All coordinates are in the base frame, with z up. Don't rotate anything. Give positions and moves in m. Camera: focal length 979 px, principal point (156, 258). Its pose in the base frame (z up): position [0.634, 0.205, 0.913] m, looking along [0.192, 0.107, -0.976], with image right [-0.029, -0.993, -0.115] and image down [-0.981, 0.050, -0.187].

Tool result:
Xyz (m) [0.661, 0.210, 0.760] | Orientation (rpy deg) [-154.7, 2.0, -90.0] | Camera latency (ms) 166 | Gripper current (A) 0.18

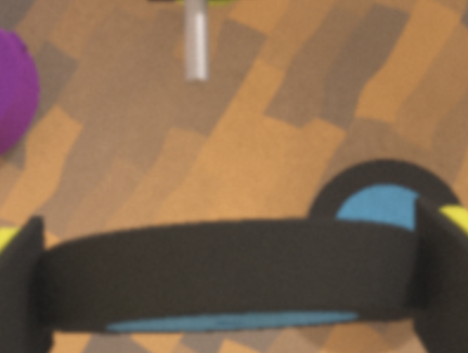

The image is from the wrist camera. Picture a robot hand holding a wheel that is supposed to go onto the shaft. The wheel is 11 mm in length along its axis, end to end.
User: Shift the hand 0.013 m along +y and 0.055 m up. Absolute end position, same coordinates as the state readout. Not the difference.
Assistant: [0.661, 0.223, 0.815]
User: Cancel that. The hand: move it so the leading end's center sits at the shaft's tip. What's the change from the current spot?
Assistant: [0.030, 0.004, -0.008]
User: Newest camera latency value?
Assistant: 166 ms
